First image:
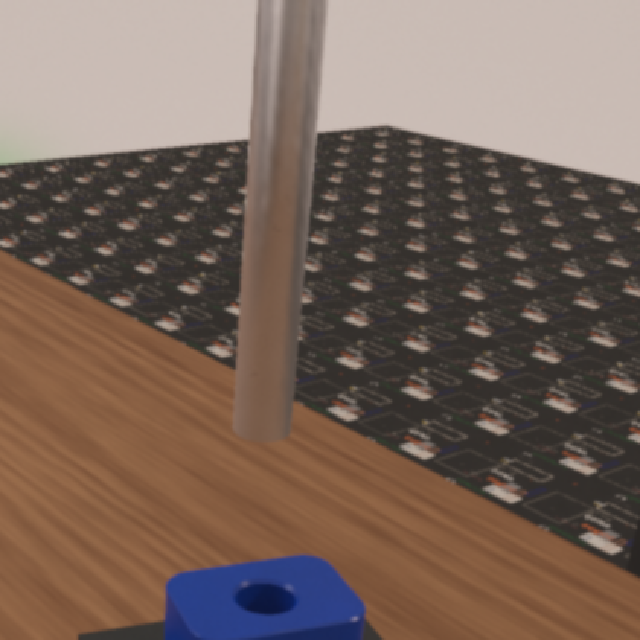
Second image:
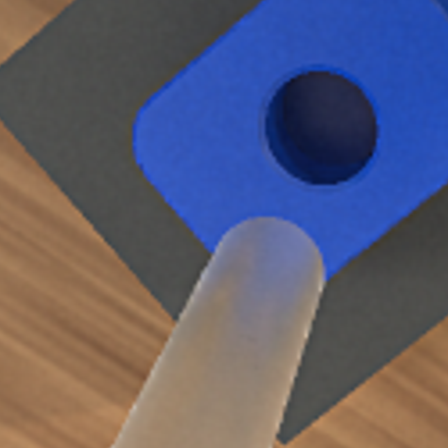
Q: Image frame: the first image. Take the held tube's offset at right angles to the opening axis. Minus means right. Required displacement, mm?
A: -2.9 mm

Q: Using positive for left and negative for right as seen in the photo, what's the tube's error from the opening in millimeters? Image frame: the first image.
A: +2.9 mm

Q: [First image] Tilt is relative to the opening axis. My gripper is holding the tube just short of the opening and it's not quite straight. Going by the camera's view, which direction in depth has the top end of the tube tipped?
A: Toward the camera

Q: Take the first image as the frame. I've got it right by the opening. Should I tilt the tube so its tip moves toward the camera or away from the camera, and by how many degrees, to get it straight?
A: Tip toward the camera, 4°

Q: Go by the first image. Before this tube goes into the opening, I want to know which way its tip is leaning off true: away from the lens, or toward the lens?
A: Away from the lens

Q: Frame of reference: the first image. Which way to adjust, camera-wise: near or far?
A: Far.
